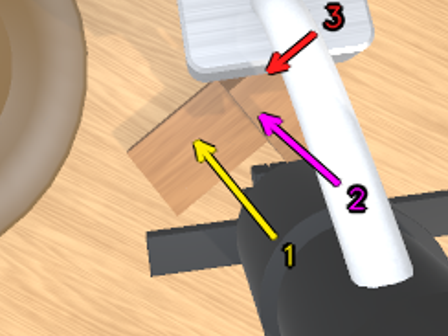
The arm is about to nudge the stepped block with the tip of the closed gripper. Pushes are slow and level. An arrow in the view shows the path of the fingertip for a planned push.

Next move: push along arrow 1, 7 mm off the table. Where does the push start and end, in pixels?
From (273, 236) to (197, 143)

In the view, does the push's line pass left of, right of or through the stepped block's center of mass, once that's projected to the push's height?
Left of it

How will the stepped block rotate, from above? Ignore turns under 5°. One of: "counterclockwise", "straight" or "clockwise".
clockwise
